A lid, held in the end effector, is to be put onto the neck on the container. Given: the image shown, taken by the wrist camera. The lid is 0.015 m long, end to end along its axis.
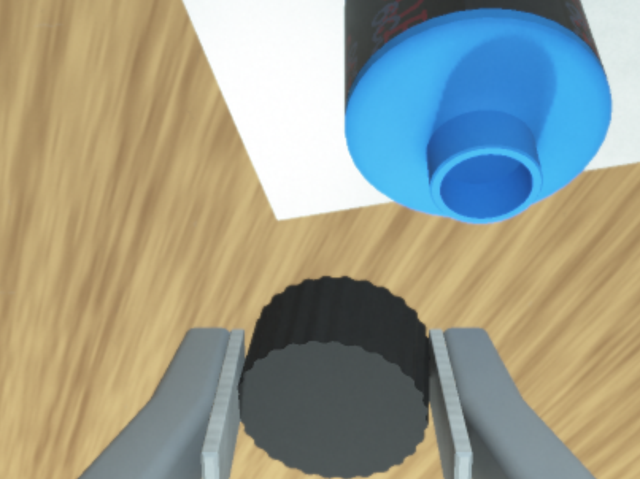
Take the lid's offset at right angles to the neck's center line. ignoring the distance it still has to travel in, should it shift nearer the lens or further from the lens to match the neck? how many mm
further from the lens, 7 mm
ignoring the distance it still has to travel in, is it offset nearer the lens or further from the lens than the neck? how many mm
nearer the lens, 7 mm
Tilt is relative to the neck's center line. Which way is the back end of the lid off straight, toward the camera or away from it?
Toward the camera, by 14°.
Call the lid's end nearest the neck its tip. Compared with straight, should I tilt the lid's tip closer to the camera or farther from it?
Closer to the camera.
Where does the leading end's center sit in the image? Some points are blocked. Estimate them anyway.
x=341, y=345
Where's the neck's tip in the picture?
x=486, y=187
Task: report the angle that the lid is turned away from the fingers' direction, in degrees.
15°
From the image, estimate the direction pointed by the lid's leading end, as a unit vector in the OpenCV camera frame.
[0.11, -0.52, 0.85]
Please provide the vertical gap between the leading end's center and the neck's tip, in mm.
40 mm
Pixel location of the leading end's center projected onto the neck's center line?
x=514, y=359
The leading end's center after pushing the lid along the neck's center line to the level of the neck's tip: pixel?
x=341, y=173
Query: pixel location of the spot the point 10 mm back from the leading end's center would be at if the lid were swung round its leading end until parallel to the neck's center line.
x=341, y=400
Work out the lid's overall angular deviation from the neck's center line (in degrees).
15°
